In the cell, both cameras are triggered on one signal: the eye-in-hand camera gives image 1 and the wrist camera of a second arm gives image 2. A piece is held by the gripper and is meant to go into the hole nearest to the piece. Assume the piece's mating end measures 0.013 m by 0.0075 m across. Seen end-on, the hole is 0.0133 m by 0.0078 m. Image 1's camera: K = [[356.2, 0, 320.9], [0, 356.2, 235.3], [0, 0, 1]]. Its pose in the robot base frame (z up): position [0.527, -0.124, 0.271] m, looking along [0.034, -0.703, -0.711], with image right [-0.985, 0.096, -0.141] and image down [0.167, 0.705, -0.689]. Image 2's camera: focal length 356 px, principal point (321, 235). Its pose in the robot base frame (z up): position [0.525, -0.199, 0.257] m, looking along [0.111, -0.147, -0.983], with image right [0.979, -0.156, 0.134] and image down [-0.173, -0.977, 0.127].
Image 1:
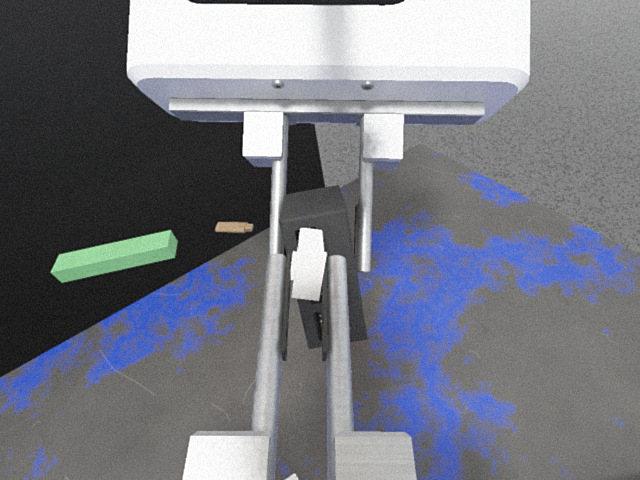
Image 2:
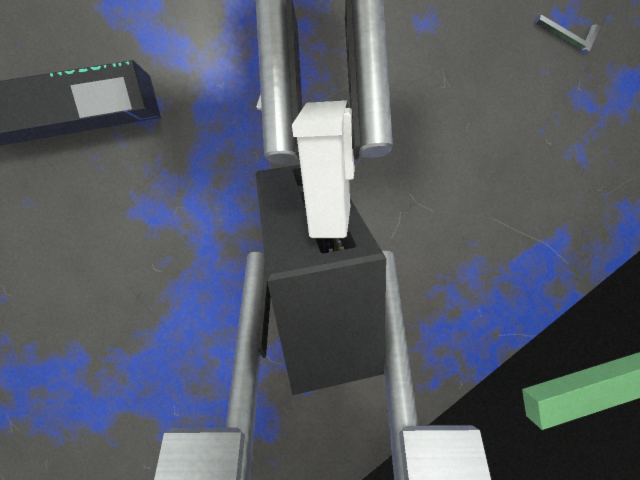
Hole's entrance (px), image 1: (309, 246)
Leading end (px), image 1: (308, 246)
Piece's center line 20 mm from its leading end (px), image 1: (308, 272)
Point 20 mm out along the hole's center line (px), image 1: (308, 271)
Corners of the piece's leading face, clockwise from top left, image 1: (300, 227), (322, 230), (317, 264), (295, 262)
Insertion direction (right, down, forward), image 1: [-0.03, -0.35, 0.94]
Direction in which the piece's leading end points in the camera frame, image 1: [-0.03, -0.35, 0.94]
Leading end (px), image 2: (331, 221)
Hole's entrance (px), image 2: (332, 233)
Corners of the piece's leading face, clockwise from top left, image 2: (317, 206), (350, 206), (346, 238), (308, 238)
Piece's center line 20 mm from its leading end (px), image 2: (323, 126)
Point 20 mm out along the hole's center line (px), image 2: (325, 146)
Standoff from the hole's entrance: 4.2 mm
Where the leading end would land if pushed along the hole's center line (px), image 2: (332, 237)
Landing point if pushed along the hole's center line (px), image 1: (309, 241)

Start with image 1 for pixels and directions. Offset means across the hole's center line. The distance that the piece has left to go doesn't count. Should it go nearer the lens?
No

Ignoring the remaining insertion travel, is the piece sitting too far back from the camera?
No.

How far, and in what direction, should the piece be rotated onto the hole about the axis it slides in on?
19 degrees counterclockwise

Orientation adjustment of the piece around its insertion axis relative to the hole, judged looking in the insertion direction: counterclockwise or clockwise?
counterclockwise

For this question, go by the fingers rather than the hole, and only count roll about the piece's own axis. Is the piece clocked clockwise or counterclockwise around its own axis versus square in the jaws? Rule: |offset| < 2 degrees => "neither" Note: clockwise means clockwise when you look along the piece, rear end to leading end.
Clockwise

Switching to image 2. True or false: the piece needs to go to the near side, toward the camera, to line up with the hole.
False
